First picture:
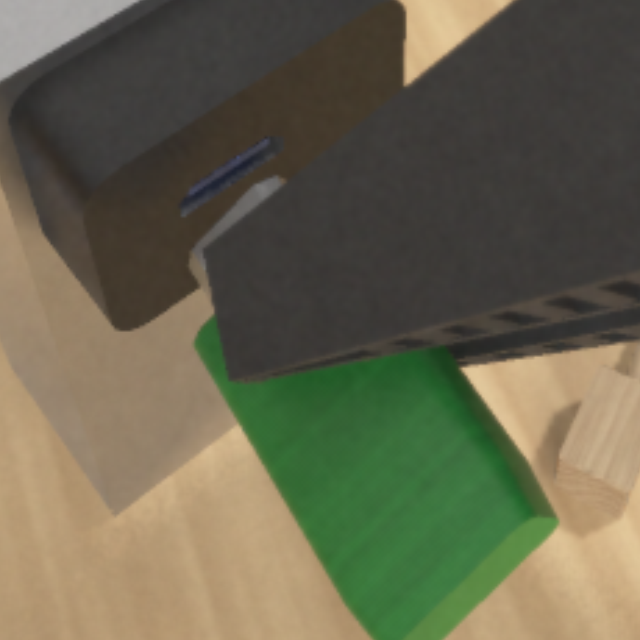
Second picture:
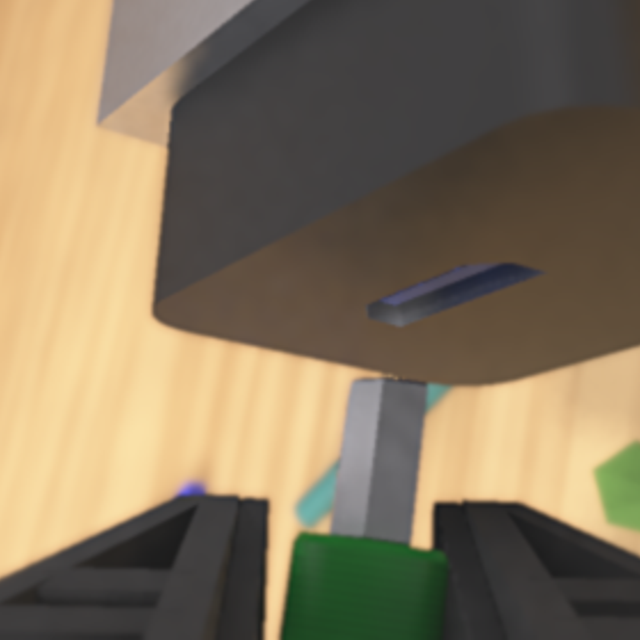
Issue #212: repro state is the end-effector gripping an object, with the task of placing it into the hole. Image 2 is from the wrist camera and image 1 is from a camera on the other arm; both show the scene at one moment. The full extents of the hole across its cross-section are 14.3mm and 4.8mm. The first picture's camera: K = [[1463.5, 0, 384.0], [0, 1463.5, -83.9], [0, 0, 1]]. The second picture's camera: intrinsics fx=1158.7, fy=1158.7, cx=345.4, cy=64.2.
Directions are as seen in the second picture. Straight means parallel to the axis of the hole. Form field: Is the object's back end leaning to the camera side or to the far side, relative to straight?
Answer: The back end leans 4° to the far side.
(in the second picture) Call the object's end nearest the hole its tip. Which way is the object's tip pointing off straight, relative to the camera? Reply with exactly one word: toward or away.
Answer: toward
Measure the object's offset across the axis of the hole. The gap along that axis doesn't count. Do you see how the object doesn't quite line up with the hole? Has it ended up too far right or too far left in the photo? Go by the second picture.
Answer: It's ended up too far left.
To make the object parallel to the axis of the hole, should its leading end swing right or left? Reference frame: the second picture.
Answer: left
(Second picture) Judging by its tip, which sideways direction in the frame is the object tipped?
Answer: Right
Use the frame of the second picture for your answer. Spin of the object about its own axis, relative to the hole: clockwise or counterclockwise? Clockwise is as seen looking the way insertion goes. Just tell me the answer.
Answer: counterclockwise
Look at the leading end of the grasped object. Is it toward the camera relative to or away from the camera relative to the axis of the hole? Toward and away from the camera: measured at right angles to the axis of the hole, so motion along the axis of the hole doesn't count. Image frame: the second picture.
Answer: away
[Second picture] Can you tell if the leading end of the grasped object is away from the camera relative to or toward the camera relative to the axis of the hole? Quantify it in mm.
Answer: away, 2.1 mm
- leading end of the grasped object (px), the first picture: (233, 220)
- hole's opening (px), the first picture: (232, 171)
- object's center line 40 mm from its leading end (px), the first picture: (436, 531)
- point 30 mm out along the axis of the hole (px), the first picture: (403, 365)
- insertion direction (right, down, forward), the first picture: [-0.64, -0.57, 0.52]
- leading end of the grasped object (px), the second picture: (383, 396)
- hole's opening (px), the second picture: (441, 293)
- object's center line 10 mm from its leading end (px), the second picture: (362, 566)
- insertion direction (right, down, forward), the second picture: [0.02, -0.87, 0.49]
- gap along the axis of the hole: 6.0 mm
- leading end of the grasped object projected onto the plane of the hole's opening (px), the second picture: (383, 304)
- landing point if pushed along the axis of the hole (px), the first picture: (201, 183)
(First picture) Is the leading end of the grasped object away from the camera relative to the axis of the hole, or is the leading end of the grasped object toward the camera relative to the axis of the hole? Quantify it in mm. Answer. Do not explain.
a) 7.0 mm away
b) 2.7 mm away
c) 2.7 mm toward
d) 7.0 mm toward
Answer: c
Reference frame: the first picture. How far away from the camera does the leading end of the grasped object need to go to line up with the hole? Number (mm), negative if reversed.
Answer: 2.7
